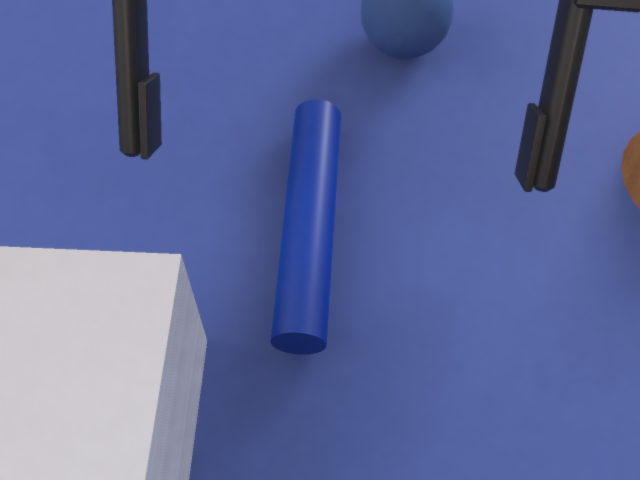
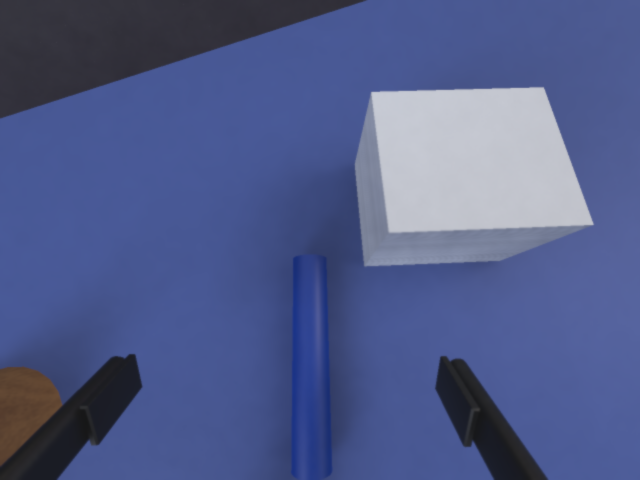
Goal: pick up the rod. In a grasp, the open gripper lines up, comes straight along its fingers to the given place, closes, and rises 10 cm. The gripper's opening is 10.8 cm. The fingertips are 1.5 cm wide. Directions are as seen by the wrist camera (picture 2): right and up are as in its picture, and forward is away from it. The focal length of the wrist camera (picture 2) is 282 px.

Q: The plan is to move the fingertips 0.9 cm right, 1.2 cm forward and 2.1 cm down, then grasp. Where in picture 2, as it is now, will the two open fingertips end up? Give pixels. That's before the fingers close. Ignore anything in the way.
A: (180, 409) and (445, 410)

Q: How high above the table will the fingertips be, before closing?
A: 1.2 cm

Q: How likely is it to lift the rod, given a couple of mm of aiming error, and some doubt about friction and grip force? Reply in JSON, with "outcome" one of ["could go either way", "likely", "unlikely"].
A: {"outcome": "likely"}
